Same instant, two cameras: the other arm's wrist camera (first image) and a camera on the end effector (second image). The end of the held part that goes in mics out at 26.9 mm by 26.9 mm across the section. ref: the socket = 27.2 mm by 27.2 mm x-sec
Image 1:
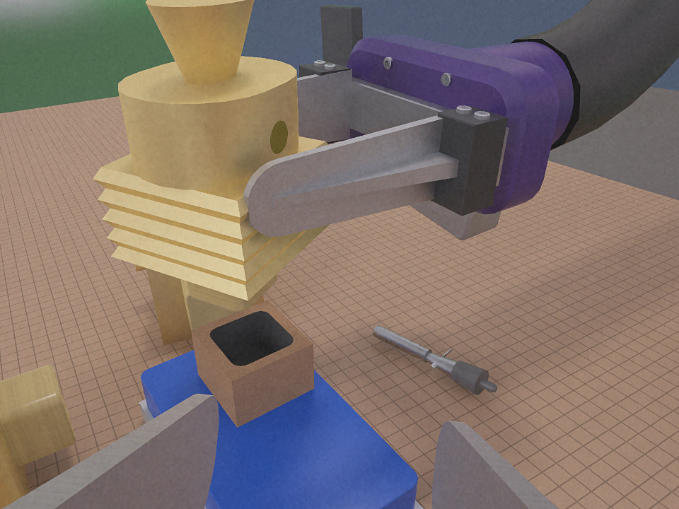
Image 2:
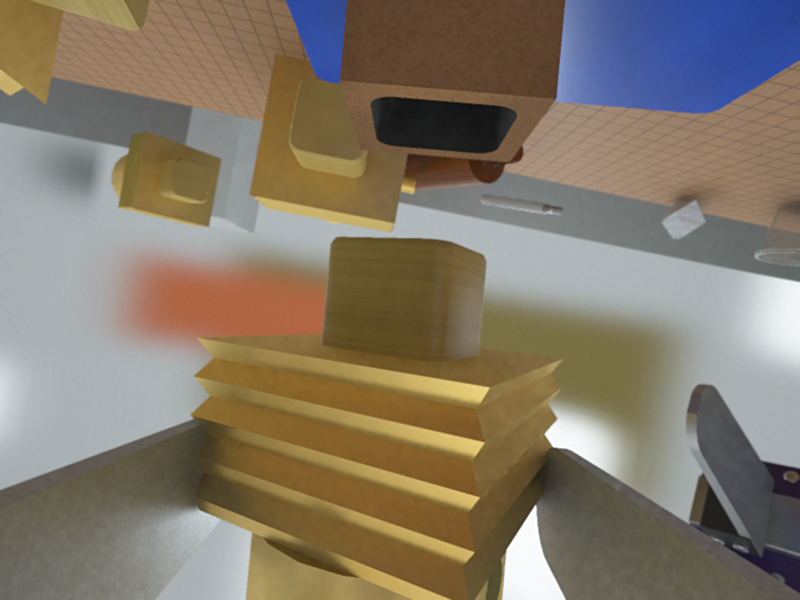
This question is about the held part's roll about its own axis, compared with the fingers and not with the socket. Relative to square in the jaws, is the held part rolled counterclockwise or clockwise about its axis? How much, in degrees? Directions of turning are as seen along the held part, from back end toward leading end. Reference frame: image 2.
counterclockwise, 27°
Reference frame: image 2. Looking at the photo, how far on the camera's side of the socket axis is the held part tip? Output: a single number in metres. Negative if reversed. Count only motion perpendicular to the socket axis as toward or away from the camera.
-0.0036
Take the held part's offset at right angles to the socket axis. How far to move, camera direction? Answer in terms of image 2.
3.6 mm toward the camera.
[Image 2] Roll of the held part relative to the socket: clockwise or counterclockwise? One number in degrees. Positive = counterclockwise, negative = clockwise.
27
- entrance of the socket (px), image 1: (251, 336)
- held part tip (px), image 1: (233, 286)
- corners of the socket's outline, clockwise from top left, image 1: (205, 331), (263, 308), (297, 341), (236, 369)
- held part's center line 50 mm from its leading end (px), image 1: (220, 165)
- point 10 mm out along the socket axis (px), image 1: (249, 317)
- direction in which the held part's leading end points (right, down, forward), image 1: [-0.01, 0.85, 0.52]
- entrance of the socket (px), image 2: (440, 128)
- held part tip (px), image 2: (411, 247)
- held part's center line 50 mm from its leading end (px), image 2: (390, 482)
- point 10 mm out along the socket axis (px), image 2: (435, 177)
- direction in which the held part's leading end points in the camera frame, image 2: [0.09, -1.00, 0.00]
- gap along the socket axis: 0.0241 m
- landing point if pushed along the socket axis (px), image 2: (422, 133)
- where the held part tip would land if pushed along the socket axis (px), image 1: (239, 335)
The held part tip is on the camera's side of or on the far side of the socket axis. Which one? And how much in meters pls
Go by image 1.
far side, 0.0017 m
